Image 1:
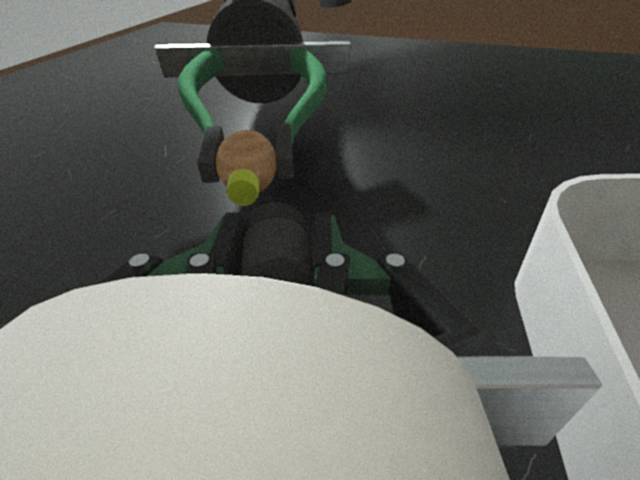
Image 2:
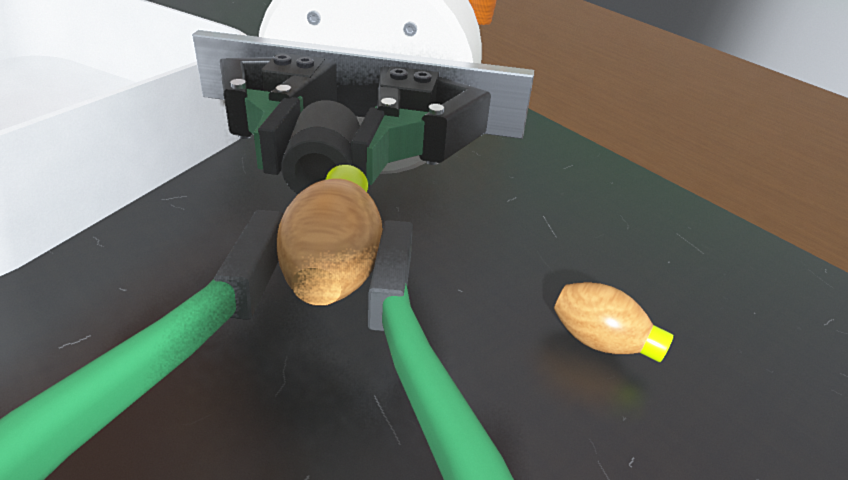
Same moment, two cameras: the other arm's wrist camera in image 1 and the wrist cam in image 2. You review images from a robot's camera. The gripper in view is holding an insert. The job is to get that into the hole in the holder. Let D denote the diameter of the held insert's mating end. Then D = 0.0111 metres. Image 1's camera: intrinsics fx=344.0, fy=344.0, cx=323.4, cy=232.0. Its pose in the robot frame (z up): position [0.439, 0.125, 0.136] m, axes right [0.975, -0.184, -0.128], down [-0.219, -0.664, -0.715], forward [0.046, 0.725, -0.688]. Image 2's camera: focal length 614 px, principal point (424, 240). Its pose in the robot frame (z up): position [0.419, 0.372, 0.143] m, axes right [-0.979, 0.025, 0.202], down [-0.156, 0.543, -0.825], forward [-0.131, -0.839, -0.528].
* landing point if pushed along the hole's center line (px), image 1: (240, 215)
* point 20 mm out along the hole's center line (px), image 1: (273, 196)
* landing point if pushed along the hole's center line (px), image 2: (352, 156)
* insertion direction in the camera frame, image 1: [0.15, 0.60, -0.78]
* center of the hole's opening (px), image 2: (316, 172)
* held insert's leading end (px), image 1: (242, 193)
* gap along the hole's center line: 13.8 mm
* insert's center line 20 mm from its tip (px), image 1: (246, 167)
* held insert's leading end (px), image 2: (347, 182)

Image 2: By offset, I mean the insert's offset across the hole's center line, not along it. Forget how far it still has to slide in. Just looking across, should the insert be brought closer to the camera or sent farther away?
farther away
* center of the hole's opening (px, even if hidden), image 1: (275, 227)
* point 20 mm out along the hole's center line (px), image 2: (305, 212)

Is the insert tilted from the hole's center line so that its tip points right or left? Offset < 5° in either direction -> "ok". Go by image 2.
ok

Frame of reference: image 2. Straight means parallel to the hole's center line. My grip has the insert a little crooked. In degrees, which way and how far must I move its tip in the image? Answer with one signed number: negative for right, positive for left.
3°

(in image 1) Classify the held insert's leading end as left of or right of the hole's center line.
left

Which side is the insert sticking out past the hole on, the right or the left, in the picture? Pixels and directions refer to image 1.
left
